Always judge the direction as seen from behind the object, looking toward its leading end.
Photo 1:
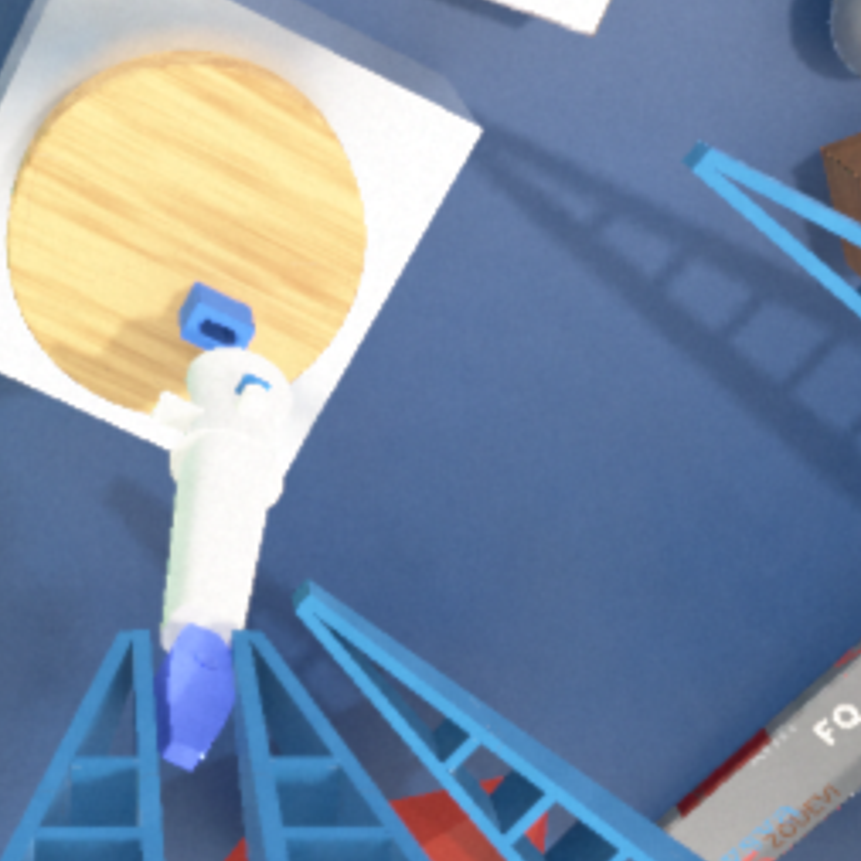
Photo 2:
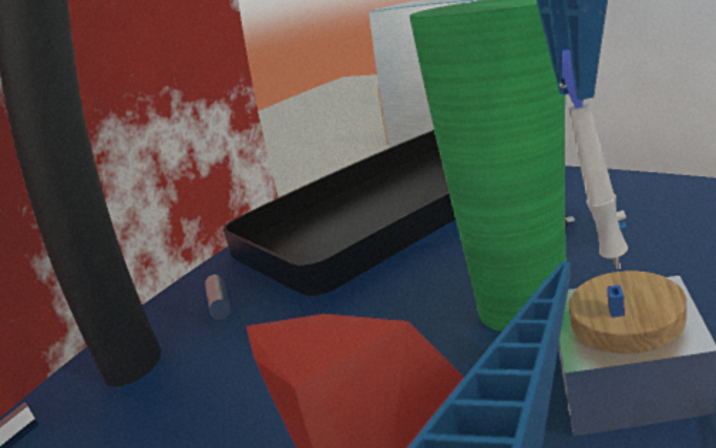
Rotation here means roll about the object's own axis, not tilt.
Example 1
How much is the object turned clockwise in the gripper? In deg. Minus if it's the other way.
25
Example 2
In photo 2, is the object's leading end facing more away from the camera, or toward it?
Away
